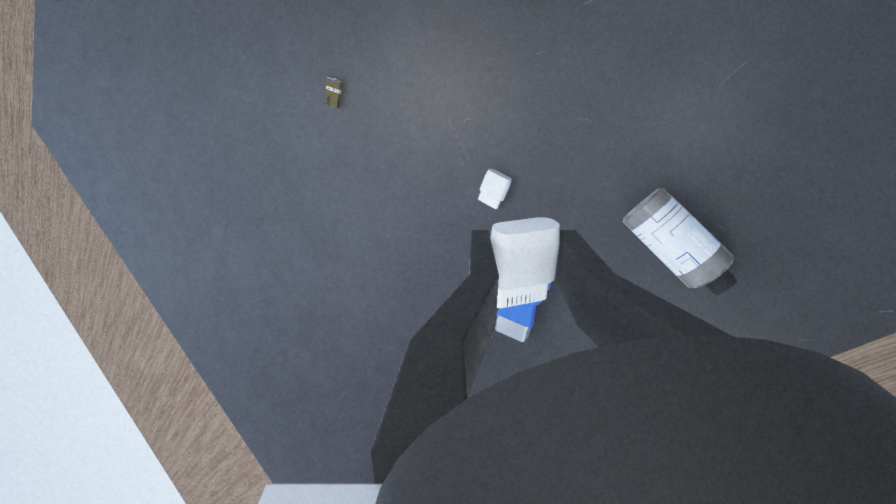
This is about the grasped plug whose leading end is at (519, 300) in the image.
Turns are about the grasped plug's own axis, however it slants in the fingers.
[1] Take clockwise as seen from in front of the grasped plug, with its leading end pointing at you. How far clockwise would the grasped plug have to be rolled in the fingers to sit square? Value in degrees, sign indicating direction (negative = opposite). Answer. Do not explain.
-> -17
